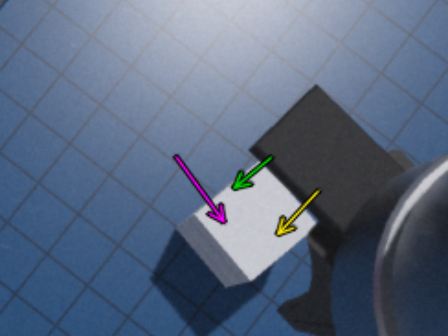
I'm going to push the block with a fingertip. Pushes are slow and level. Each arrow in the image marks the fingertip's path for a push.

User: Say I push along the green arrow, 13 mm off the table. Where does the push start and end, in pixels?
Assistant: From (271, 157) to (234, 187)

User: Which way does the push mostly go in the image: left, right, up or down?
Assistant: left

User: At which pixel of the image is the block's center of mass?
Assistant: (242, 226)

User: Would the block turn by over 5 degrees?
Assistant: Yes.
